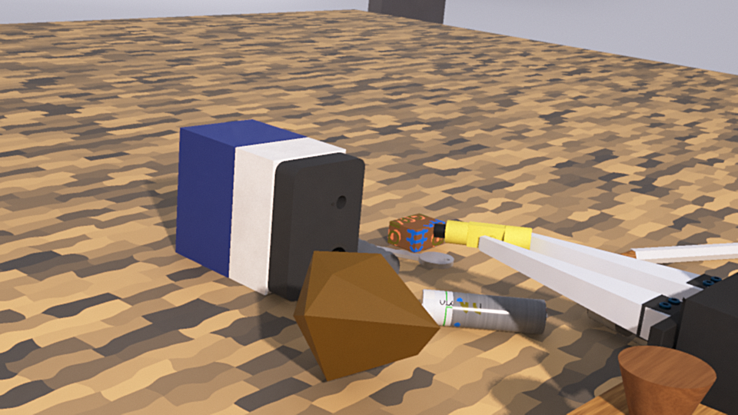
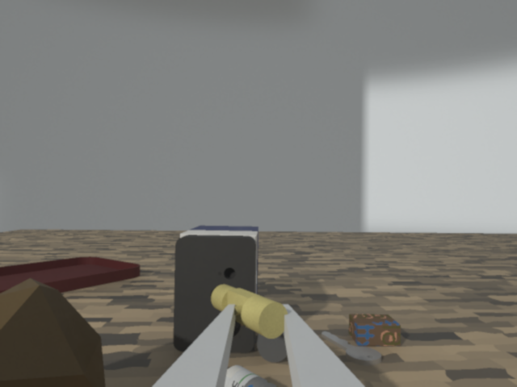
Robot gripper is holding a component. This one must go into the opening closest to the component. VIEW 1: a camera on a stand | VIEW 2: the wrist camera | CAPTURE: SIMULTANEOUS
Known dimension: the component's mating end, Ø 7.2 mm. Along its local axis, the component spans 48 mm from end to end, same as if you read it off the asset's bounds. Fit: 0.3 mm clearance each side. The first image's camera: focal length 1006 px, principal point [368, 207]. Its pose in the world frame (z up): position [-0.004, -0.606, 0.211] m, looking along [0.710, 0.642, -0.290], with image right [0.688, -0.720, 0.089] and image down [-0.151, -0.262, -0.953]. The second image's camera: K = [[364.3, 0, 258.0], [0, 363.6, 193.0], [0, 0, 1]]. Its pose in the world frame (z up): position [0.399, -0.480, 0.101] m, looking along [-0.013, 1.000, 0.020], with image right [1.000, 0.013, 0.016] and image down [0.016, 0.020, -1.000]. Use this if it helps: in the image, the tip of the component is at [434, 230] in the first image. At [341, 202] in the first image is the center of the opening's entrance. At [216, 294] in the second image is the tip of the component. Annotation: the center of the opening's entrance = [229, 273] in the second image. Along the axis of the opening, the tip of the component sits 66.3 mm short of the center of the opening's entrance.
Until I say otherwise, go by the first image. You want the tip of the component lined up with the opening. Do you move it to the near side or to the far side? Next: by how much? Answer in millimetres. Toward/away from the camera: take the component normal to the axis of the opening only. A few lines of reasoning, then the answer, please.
The first image: tip at [434, 230], opening at [341, 202]
The second image: tip at [216, 294], opening at [229, 273]
Let g be the gap along the axis, d the offset away from the first image's camera, and s the offset downward in the first image
s ≈ -3.1 mm
In the first image it looks 48.8 mm out along the axis: 0.75 g + 0.66 d = 48.8
In the second image it looks -1.4 mm across the axis (right is positive): 1.0 d + 0.02 s = -1.4
Solving: g = 66.2 mm, d = -1.3 mm
Answer: 1.3 mm to the far side
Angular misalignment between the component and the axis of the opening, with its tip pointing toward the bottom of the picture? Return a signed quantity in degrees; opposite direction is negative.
14
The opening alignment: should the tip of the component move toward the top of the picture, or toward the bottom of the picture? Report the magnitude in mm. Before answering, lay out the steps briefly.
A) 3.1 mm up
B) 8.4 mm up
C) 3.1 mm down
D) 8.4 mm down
Tip at [434, 230], opening at [341, 202]
Gap along the axis ≈ 66.3 mm
Pushed straight in, it lands at [341, 196]
Its miss has a component of 5.6 px toward the top of the picture
Scale that way ≈ 1.83 px/mm
Offset = 5.6 / 1.83 = 3.1 mm
Answer: C
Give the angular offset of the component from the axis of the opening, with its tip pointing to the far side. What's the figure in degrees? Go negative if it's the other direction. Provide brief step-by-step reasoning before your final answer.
If it were straight, the component would be seen about 54° from end-on
It's seen about 84° from end-on
Its back end leans 84 - 54 = 30° to the far side, so its tip points to the near side
Answer: -30
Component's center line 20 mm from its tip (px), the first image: [473, 234]
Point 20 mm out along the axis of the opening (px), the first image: [367, 212]
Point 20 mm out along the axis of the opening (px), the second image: [226, 280]
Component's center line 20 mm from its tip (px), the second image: [236, 303]
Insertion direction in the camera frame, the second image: [0.01, 0.02, 1.00]
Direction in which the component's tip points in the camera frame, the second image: [-0.52, 0.04, 0.85]
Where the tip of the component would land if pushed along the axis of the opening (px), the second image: [229, 268]
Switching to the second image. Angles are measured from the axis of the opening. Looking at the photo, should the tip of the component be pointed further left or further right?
It should be pointed further right.
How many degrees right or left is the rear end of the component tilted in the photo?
32° right.
